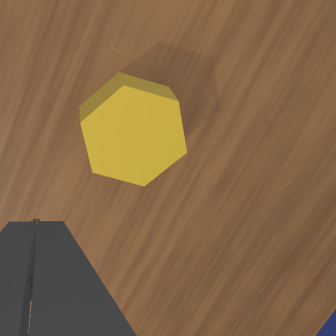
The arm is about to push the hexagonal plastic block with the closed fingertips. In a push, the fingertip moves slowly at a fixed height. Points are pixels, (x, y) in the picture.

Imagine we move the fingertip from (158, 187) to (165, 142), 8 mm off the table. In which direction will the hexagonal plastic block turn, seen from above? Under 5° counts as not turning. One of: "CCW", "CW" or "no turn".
CCW
